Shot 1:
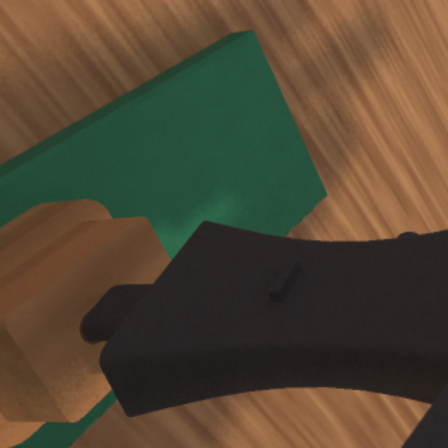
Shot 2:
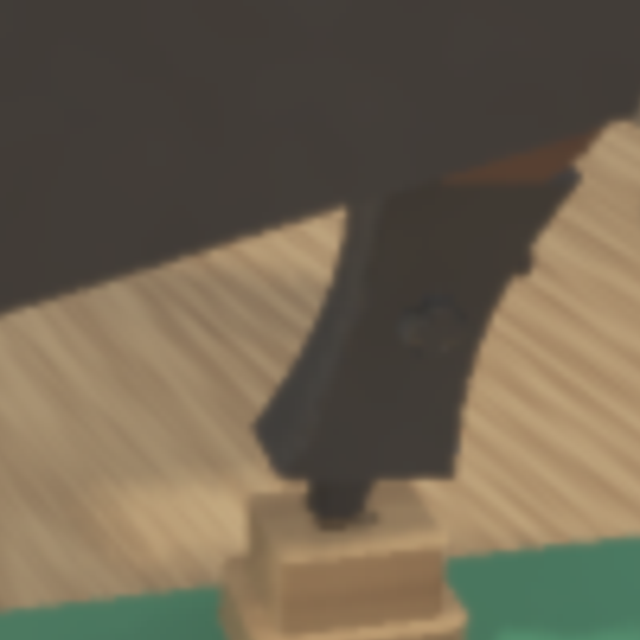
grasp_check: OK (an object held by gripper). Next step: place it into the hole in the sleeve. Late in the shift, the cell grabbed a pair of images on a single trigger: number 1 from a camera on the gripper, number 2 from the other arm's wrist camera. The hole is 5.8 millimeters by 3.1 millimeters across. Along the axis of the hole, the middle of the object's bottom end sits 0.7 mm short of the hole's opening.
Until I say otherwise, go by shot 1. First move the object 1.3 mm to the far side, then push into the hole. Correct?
Not yet. Tilt the object's tail end 15 degrees to the near side, pivoting on its leading end. Roll it 5 degrees clockwise, as seen from its tail end. Then make that move, and push it straight in.

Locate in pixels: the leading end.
[103, 312]

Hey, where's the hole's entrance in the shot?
[110, 313]

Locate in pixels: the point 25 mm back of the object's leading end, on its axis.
[390, 309]

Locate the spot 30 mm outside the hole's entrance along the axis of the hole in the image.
[405, 302]

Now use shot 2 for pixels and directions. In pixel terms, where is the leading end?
[332, 507]

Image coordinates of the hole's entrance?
[345, 519]

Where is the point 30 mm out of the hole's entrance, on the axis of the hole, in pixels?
[369, 168]

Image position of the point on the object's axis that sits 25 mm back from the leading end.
[430, 250]

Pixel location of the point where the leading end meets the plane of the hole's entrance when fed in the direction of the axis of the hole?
[332, 515]

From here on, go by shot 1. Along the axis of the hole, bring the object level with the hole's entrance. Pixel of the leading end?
[97, 312]

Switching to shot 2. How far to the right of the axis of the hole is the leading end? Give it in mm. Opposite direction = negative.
-1.1

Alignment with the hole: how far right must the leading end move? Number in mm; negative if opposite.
1.1
